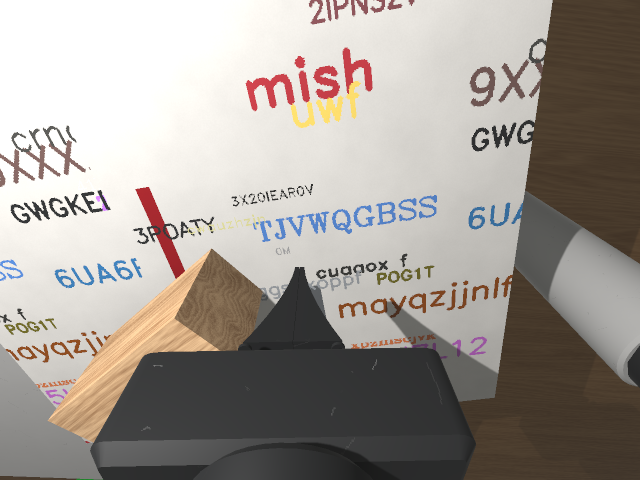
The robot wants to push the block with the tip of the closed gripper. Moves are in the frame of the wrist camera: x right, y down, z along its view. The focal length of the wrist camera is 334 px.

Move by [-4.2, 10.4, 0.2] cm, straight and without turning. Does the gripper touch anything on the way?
No.

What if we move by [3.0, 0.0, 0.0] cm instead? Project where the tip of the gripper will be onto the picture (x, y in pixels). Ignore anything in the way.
[353, 273]

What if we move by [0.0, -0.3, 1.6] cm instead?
[301, 266]
